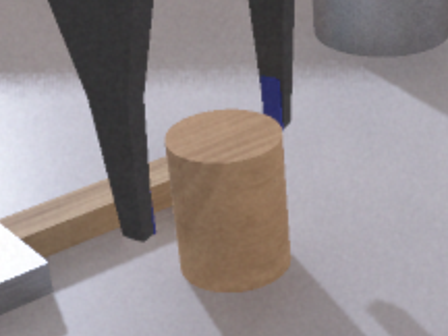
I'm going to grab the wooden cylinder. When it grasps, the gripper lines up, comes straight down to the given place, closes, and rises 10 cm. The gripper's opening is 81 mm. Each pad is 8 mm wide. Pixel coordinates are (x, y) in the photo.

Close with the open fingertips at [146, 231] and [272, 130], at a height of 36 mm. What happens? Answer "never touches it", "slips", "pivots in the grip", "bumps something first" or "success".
success
